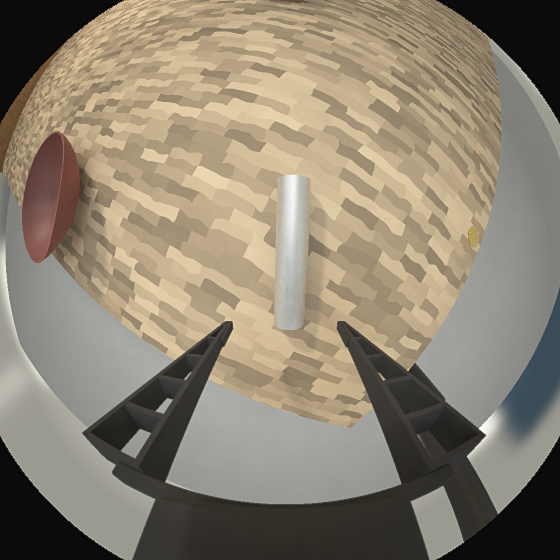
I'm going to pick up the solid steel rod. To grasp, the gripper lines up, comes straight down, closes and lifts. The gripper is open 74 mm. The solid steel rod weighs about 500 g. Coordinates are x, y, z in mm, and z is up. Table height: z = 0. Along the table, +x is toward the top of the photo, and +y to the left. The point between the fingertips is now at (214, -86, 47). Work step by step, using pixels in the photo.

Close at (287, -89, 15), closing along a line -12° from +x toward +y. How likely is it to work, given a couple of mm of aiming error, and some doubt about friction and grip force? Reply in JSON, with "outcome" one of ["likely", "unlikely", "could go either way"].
Open fingertips: (278, 266) and (299, 176)
Their height above the table: 15 mm
Way in: a finger hits the solid steel rod at (281, 269).
Answer: {"outcome": "unlikely"}
